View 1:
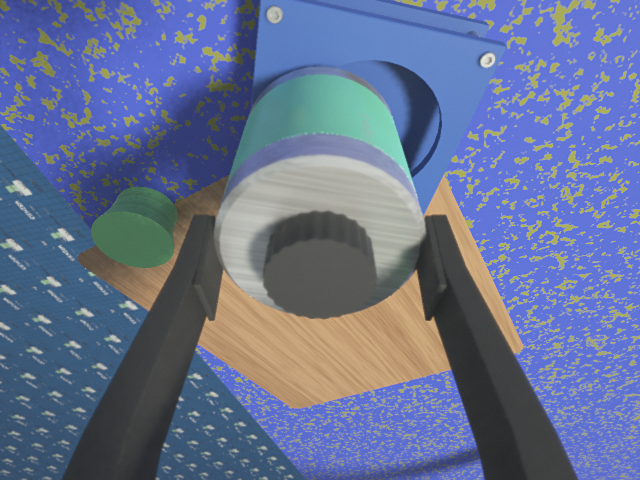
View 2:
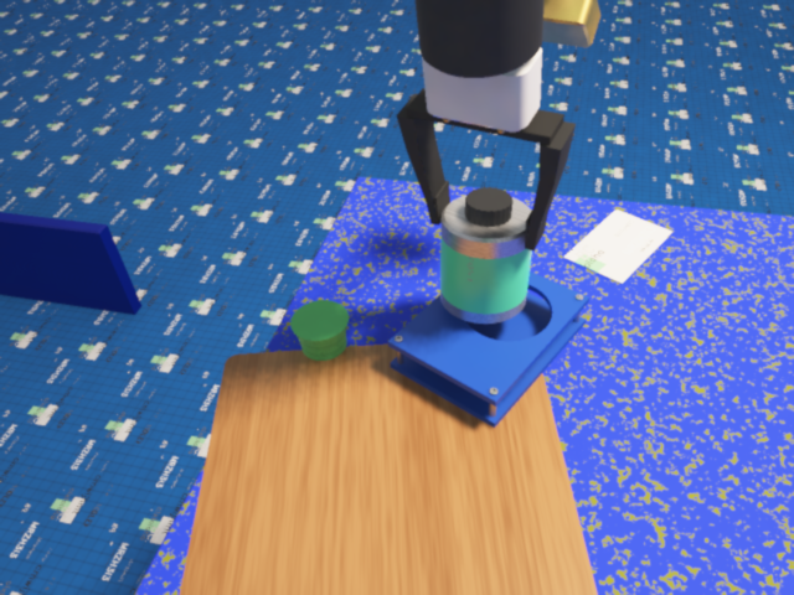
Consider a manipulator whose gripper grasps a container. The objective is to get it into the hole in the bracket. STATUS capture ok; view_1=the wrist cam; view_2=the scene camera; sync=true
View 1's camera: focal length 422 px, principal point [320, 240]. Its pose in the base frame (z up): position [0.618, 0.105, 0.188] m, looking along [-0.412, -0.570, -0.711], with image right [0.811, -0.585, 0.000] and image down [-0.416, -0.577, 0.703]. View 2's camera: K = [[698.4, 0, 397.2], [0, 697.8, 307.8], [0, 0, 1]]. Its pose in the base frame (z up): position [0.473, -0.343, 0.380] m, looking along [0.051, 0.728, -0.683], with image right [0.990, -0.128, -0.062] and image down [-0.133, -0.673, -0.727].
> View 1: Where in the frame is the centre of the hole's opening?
[365, 136]
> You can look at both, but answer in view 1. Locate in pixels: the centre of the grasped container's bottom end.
[320, 140]
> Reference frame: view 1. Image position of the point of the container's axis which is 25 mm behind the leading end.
[320, 171]
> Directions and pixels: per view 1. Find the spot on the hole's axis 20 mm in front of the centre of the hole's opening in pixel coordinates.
[368, 162]
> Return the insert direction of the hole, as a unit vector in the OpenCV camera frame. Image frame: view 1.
[0.00, -0.70, 0.71]
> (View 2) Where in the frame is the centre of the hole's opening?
[507, 309]
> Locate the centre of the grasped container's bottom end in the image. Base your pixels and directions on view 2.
[482, 298]
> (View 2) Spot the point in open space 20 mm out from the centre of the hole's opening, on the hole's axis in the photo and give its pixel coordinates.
[508, 288]
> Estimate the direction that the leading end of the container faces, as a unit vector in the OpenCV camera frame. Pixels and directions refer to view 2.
[0.03, 0.78, 0.63]
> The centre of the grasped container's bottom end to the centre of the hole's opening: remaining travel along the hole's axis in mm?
4 mm
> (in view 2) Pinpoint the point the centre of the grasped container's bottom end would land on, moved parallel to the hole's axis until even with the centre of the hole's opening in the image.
[482, 301]
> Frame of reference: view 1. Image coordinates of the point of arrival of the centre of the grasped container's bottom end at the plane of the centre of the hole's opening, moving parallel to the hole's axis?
[320, 136]
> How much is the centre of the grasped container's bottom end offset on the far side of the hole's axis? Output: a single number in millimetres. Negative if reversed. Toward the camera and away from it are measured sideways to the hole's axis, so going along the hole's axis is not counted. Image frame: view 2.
7
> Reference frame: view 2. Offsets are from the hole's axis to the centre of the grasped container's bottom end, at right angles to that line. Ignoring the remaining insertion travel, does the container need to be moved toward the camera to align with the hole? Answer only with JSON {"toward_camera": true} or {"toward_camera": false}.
{"toward_camera": true}
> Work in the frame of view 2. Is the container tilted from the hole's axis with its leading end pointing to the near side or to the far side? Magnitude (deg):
4.3° to the near side
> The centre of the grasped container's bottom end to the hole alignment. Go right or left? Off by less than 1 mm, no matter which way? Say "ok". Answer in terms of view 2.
Right
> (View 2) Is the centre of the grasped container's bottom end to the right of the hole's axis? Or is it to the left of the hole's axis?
Left
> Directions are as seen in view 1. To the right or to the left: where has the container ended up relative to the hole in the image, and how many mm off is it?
To the left, 19 mm
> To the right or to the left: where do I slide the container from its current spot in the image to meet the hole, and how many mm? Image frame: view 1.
To the right, 19 mm
